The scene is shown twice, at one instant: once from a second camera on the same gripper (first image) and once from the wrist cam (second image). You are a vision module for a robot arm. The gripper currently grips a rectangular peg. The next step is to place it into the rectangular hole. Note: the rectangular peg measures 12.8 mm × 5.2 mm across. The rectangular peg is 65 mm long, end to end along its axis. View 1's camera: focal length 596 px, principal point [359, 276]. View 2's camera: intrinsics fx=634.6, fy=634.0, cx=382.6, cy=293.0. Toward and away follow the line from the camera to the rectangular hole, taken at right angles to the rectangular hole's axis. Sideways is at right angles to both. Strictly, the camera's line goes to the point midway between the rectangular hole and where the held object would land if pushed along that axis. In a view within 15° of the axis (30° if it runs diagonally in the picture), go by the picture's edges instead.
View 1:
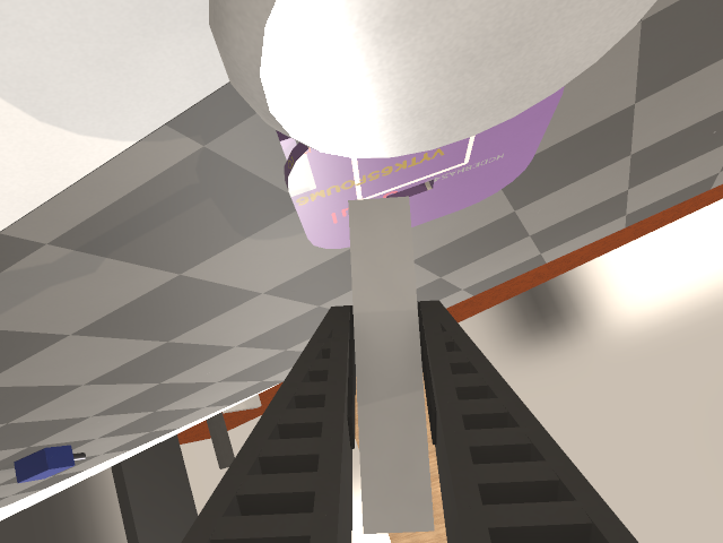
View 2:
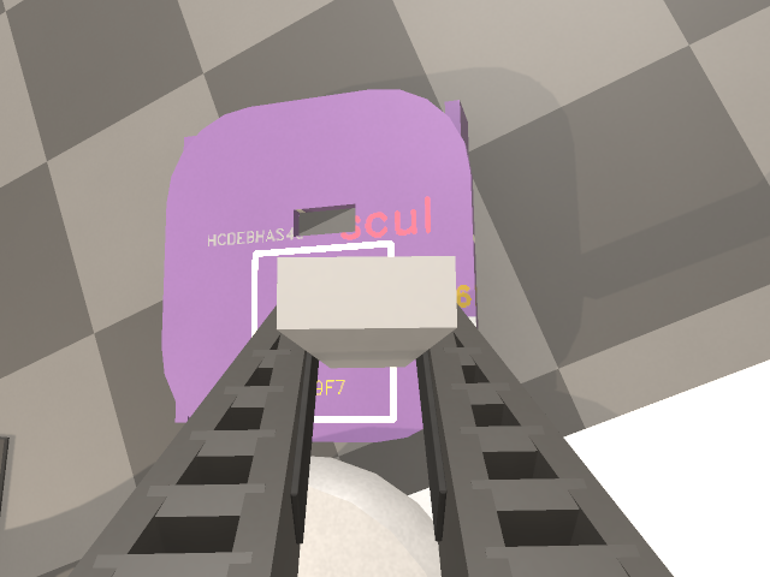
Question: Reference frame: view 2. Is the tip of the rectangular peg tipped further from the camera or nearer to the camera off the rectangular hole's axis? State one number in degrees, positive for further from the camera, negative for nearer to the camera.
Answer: 15
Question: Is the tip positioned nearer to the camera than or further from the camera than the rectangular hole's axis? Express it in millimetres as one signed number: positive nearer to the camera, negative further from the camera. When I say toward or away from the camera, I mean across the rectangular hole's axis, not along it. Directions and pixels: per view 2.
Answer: 23
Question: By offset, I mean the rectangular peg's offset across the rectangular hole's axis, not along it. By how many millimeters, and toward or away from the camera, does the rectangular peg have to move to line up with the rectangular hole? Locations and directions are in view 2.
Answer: 23 mm away from the camera.
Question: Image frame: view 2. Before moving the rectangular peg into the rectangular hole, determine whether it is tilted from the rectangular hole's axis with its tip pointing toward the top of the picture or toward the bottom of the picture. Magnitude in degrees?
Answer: down, 8°
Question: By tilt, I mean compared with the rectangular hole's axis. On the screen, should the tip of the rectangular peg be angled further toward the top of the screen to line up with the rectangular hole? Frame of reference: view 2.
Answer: Yes
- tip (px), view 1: [378, 203]
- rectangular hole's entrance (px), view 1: [410, 192]
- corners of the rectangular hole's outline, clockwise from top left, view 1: [386, 196], [434, 179], [432, 188], [386, 205]
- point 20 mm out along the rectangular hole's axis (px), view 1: [438, 259]
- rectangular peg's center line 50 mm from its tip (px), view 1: [393, 446]
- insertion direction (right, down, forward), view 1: [-0.34, -0.90, 0.29]
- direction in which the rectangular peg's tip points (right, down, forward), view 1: [-0.05, -0.96, 0.28]
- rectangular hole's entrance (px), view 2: [324, 220]
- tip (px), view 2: [367, 352]
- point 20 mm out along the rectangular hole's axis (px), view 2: [282, 191]
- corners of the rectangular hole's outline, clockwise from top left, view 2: [293, 209], [355, 203], [355, 231], [293, 236]
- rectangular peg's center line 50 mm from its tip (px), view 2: [367, 317]
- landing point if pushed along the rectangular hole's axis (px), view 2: [385, 355]
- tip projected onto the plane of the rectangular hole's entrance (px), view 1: [360, 158]
